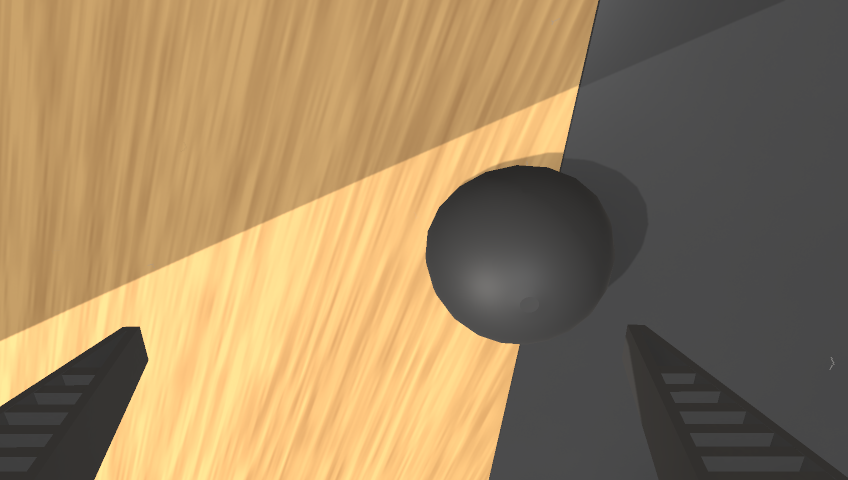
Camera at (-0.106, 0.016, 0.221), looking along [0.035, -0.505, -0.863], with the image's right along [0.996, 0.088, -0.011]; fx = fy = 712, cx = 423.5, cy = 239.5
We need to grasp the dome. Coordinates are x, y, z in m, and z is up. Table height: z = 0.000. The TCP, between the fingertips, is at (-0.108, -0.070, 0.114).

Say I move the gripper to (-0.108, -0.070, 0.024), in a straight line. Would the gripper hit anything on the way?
No.

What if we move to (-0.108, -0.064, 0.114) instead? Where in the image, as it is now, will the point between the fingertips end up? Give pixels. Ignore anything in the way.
(385, 318)

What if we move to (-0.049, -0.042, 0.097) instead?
(696, 197)

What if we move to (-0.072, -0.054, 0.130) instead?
(600, 343)

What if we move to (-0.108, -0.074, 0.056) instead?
(395, 216)
